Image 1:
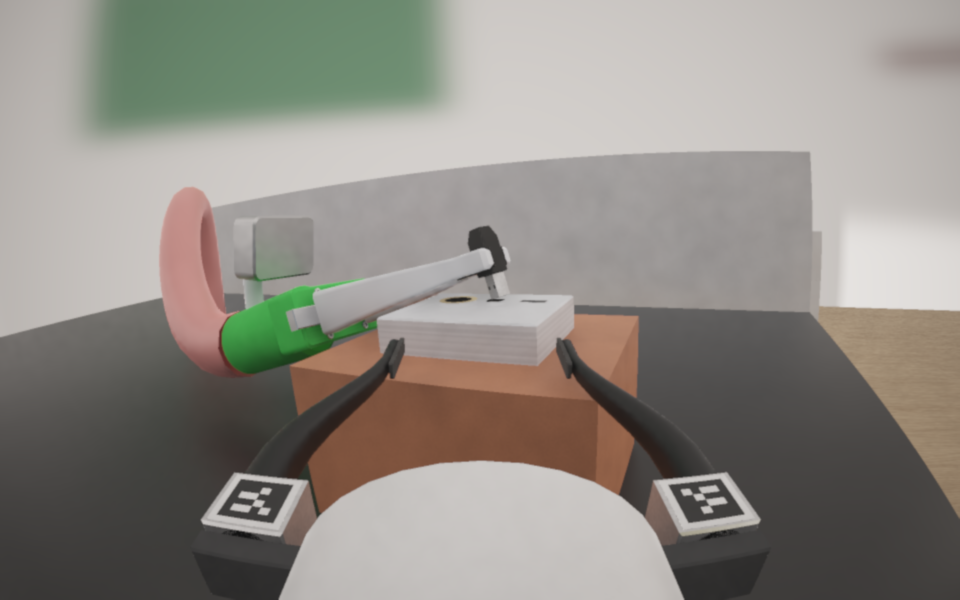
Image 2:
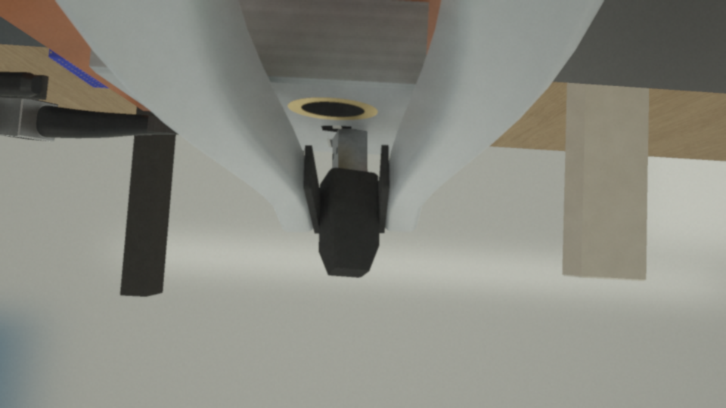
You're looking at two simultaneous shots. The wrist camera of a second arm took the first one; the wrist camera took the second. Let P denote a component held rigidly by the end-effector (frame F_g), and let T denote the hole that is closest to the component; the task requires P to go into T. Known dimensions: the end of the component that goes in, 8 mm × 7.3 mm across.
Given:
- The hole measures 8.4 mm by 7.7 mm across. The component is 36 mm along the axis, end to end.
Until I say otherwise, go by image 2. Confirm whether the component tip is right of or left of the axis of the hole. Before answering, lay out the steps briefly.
Tip at (349, 135), hole at (336, 128)
Gap along the axis ≈ 1.2 mm
Pushed straight in, it lands at (349, 130)
Its miss has a component of 12.7 px right
Scale that way ≈ 3.91 px/mm
Offset = 12.7 / 3.91 = 3.2 mm
=> Right
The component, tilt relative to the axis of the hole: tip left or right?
Left
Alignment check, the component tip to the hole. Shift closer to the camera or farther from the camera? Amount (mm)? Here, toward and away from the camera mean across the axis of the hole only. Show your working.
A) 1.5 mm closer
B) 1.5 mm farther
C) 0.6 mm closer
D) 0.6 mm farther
Image 2: tip at (349, 135), hole at (336, 128)
Image 1: tip at (499, 297), hole at (494, 300)
Let g be the gap along the axis, d the offset away from image 2's camera, and s the offset to the right in image 2
s ≈ 3.2 mm
In image 2 it looks 1.4 mm out along the axis: 0.98 g + 0.21 d = 1.4
In image 1 it looks 2.7 mm across the axis (right is positive): 0.9 d + 0.43 s = 2.7
Solving: g = 1.1 mm, d = 1.5 mm
=> A
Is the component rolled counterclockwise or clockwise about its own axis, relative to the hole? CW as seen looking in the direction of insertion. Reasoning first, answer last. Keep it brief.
Across its tip, its midline runs from (335, 133) to (362, 137)
Matched to the hole, that would run from (334, 135) to (363, 135)
So it's rolled about 18° clockwise
=> Clockwise
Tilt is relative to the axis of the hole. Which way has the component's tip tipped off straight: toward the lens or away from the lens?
Away from the lens, by 16°.
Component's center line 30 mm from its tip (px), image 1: (482, 240)
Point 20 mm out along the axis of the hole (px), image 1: (492, 260)
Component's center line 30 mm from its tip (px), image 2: (348, 247)
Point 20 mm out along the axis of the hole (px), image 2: (332, 207)
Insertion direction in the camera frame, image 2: [0.05, -0.99, 0.08]
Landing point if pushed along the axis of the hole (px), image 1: (499, 299)
